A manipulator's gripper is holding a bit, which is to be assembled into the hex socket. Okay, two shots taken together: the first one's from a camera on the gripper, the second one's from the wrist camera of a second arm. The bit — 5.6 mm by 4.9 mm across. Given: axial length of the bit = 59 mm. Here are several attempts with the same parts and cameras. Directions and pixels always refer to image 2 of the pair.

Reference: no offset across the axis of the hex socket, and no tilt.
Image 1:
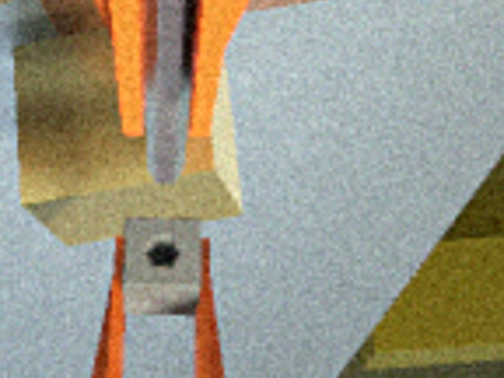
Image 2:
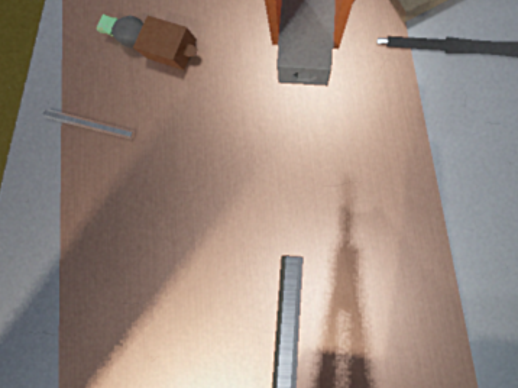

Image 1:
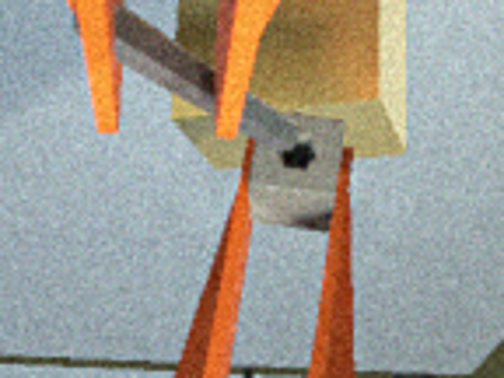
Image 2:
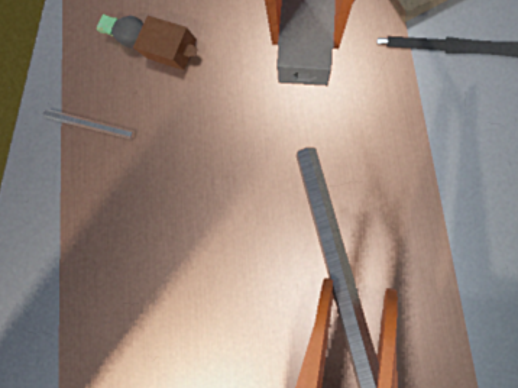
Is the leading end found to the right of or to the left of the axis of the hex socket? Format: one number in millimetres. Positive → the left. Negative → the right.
-1.7

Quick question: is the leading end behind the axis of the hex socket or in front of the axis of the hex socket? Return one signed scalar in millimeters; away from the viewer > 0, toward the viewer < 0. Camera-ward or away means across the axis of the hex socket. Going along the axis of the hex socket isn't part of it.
-4.8

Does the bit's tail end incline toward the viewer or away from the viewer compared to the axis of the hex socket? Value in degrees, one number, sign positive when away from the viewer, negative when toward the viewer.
-9

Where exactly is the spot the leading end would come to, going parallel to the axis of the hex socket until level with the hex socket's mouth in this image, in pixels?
(310, 70)

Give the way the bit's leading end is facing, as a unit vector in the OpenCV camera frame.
[-0.26, -0.86, 0.45]

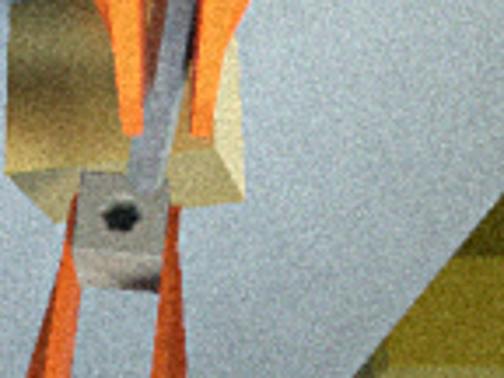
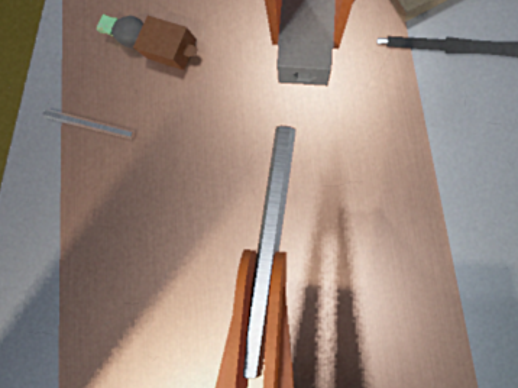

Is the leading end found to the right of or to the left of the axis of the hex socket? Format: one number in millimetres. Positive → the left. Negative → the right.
3.8

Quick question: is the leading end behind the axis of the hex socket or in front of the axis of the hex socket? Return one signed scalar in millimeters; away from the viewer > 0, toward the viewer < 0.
1.2

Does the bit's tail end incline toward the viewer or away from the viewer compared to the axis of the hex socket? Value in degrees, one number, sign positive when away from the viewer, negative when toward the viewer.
4

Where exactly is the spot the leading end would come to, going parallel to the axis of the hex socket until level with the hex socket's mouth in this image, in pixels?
(289, 77)

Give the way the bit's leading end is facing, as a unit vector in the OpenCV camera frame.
[0.13, -0.96, 0.26]

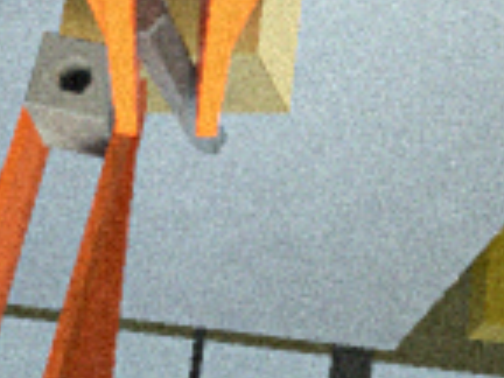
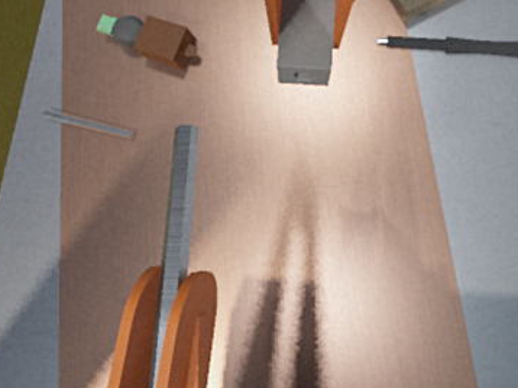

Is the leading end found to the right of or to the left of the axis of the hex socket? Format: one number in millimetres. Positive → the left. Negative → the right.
27.8

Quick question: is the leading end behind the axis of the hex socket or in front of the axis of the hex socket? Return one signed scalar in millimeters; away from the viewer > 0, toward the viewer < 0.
-8.3

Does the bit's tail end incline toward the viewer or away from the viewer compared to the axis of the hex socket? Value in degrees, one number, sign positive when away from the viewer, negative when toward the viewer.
-7

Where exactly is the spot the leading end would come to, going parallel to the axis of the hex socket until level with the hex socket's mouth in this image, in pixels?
(197, 53)

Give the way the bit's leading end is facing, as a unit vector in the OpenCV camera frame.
[-0.02, -0.91, 0.42]

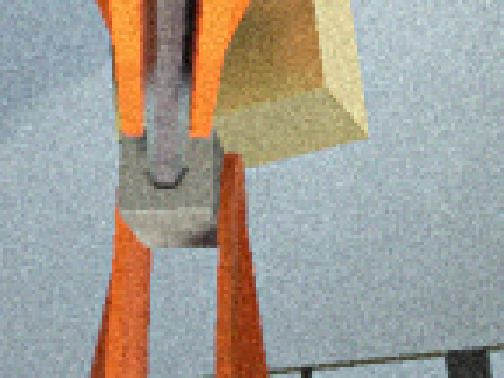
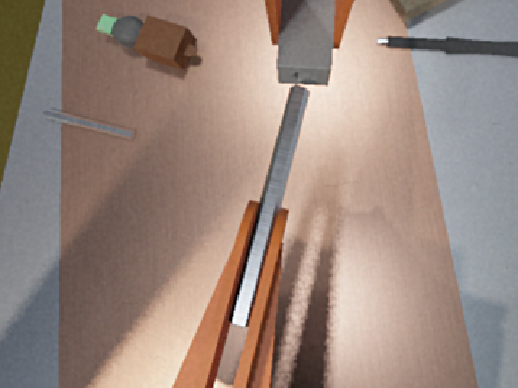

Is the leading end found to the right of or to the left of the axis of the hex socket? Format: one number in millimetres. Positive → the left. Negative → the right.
0.6

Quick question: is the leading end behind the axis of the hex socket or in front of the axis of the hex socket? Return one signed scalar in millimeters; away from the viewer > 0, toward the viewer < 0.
-1.1

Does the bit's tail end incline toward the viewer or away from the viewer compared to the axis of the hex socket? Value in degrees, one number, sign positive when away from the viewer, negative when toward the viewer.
3

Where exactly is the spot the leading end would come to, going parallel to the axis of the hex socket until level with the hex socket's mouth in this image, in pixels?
(301, 75)

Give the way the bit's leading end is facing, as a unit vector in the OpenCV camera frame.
[0.24, -0.93, 0.27]

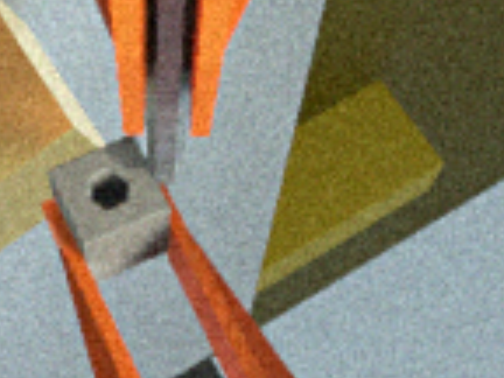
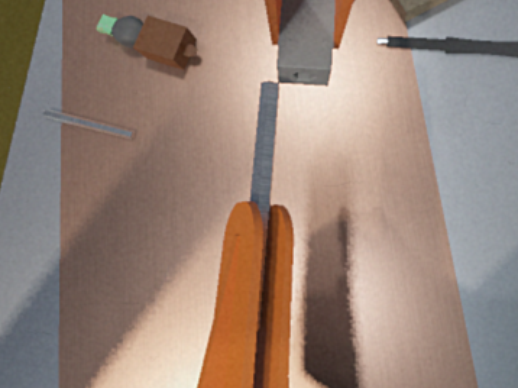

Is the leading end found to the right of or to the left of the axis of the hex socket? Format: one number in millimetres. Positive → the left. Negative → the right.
8.8

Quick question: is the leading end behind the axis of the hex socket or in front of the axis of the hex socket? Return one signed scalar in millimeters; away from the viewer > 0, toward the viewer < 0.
-1.4

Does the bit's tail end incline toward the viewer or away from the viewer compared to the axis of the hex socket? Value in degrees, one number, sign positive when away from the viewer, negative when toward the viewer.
0

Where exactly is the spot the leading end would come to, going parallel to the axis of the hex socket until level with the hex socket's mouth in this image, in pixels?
(271, 72)

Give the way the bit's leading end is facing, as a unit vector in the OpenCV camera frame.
[0.06, -0.95, 0.32]
